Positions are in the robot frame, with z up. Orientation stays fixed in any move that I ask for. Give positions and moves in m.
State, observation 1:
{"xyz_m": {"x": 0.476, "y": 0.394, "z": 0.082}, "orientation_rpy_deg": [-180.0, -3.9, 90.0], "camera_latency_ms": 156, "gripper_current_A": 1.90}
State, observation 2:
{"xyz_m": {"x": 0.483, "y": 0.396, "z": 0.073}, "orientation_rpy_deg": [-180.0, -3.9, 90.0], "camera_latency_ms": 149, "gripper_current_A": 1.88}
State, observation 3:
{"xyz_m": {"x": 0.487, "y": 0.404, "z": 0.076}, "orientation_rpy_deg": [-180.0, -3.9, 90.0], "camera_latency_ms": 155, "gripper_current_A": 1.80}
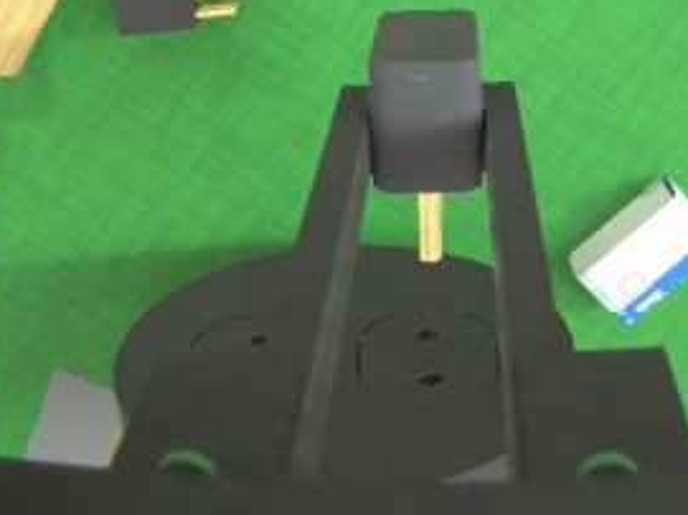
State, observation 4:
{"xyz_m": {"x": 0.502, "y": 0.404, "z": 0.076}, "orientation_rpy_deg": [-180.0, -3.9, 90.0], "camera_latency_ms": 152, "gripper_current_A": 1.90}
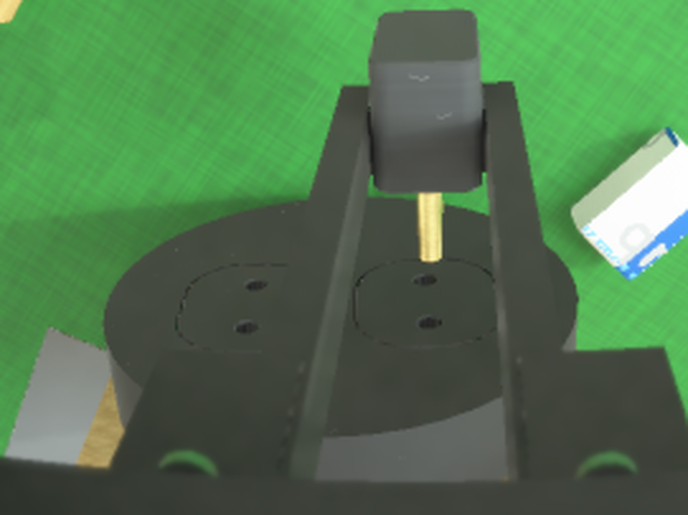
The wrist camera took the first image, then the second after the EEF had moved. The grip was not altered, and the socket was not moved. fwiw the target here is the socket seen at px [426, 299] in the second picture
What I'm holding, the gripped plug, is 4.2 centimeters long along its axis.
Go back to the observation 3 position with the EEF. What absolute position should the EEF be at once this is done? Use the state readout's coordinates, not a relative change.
{"x": 0.487, "y": 0.404, "z": 0.076}

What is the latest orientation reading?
[-180.0, -3.9, 90.0]

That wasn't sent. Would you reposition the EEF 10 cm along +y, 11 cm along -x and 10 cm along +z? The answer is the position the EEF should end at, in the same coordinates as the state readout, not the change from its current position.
{"x": 0.392, "y": 0.504, "z": 0.176}
